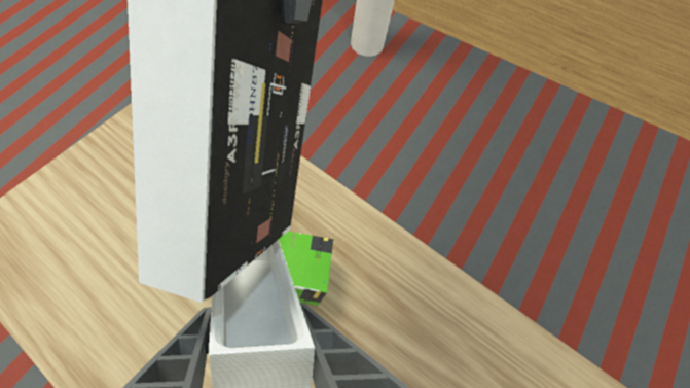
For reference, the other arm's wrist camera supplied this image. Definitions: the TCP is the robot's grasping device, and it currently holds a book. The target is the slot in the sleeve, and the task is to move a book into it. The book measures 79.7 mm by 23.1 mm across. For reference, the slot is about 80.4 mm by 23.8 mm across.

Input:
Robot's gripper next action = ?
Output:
Swing the book's back end 7 deg to the left and 4 deg nearer to the camera, pivoting on its leading end. Roll it 28 deg anticlockwise, as seen from its back end. Move the book 7.1 mm to the right and 1.9 mm further from the camera. Then guide it straight in.
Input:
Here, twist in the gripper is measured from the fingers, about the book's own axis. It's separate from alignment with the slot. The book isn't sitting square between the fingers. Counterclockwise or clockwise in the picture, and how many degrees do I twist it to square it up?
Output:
Clockwise, 28°
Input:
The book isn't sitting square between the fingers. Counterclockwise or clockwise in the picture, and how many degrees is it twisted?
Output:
Counterclockwise, 28°
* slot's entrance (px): (251, 273)
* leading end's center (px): (232, 249)
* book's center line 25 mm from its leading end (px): (236, 182)
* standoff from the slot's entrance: 12.4 mm
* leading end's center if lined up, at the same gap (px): (250, 246)
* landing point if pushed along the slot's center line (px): (233, 277)
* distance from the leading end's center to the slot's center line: 7.3 mm
